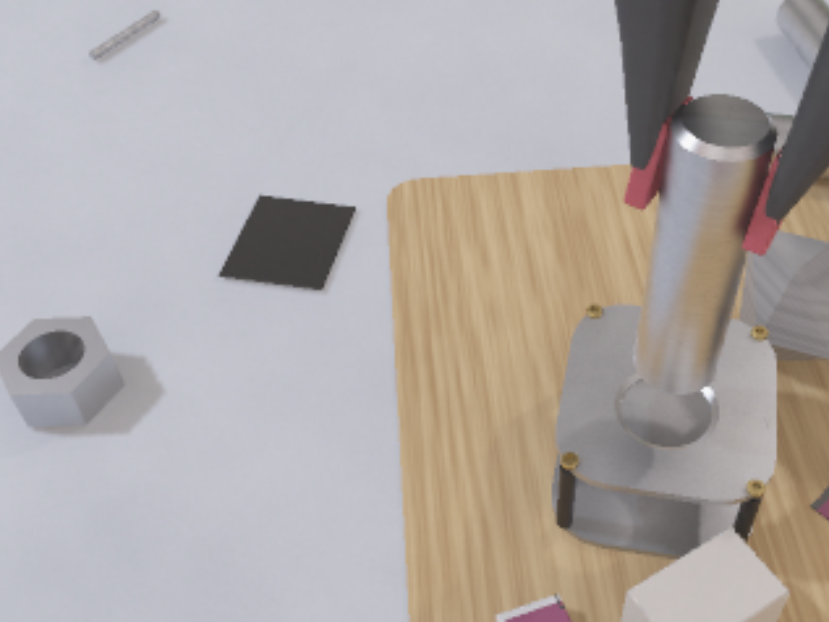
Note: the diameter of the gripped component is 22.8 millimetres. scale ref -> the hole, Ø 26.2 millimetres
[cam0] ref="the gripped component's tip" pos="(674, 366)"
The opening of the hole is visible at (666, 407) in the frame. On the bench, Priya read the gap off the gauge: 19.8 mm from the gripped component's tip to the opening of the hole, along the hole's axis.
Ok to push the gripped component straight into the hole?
Yes. It's lined up and straight, so guide it straight in.
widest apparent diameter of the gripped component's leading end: 70 px
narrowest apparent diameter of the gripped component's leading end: 51 px
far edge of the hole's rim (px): (673, 373)
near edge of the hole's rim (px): (659, 443)
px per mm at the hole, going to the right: 3.5
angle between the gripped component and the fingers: 14°
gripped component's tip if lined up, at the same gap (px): (675, 363)
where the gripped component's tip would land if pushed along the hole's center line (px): (665, 410)
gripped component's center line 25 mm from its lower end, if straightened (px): (687, 303)
